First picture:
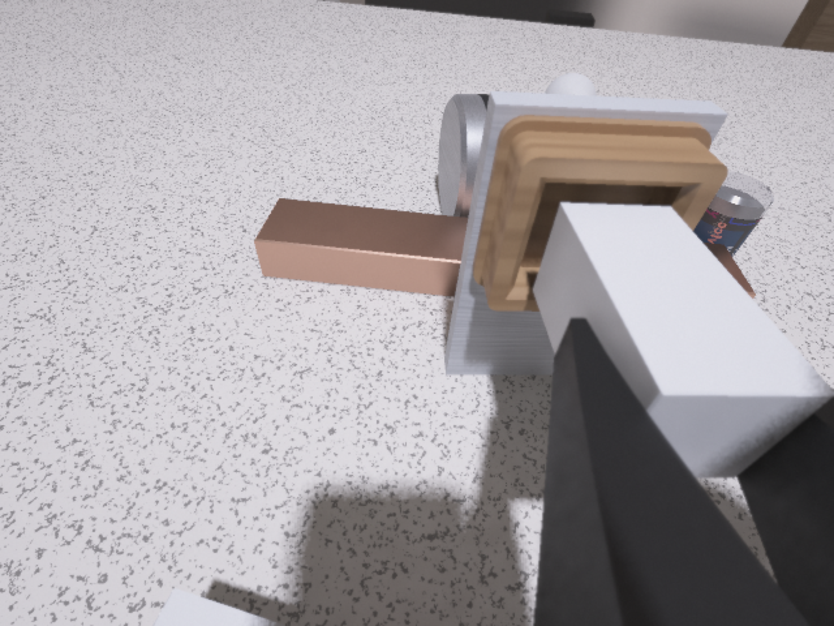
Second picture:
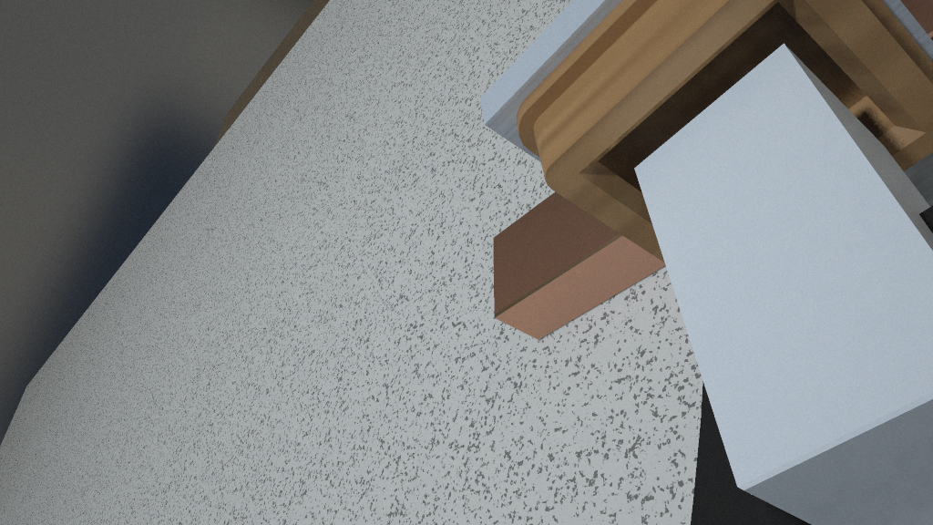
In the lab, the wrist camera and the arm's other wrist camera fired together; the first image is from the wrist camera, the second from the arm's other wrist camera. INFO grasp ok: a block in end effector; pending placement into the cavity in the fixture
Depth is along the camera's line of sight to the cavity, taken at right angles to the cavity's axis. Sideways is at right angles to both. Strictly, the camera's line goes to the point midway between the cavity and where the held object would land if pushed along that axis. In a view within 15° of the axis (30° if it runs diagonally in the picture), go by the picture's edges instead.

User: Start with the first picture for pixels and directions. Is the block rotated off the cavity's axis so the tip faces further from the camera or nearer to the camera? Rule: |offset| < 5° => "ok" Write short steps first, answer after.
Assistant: Tip at (596, 250)
30 mm back along its center line: (659, 363)
If it were straight, that would be at (657, 369)
The difference has a component of 4.8 px nearer to the camera
At about 3.37 px/mm, that's 4.8 / 3.37 = 1.4 mm
Its rear end leans asin(1.4 / 30) = 3° that way, so its tip points further from the camera
=> ok
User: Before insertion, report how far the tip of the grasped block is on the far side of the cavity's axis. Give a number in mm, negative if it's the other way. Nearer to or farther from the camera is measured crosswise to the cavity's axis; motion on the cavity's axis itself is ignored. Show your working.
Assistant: The first picture: tip at (596, 250), cavity at (593, 247)
The second picture: tip at (757, 155), cavity at (751, 153)
Let g be the gap along the axis, d the offset away from the first picture's camera, and s the offset to the right in the first picture
s ≈ 0.2 mm
In the first picture it looks 0.8 mm out along the axis: 0.7 g + 0.72 d = 0.8
In the second picture it looks 0.4 mm across the axis (right is positive): 0.79 d + 0.61 s = 0.4
Solving: g = 0.8 mm, d = 0.4 mm
=> 0.4
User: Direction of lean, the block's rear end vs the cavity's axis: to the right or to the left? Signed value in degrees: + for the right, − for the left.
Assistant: 1
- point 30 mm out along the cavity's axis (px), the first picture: (652, 364)
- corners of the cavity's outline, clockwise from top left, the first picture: (548, 187), (687, 192), (628, 295), (515, 293)
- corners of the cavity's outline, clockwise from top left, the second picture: (600, 171), (785, 10), (903, 135), (726, 259)
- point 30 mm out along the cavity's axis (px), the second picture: (862, 343)
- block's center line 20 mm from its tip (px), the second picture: (818, 269)
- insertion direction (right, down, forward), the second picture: [-0.08, -0.71, 0.70]
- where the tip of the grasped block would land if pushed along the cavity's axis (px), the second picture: (755, 151)
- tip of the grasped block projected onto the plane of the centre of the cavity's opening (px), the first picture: (594, 248)
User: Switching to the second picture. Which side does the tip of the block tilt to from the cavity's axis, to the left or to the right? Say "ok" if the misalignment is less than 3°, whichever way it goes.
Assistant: ok
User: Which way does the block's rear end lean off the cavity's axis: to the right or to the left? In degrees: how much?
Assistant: 1° left
